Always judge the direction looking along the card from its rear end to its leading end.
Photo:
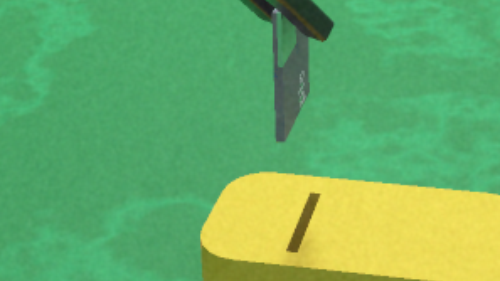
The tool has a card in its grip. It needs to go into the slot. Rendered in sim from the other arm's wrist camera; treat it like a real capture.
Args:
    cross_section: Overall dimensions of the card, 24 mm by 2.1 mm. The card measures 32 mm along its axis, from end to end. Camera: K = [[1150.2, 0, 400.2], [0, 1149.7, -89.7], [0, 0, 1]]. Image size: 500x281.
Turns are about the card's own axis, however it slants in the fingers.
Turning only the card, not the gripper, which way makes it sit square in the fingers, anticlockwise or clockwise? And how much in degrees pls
Clockwise, 26°
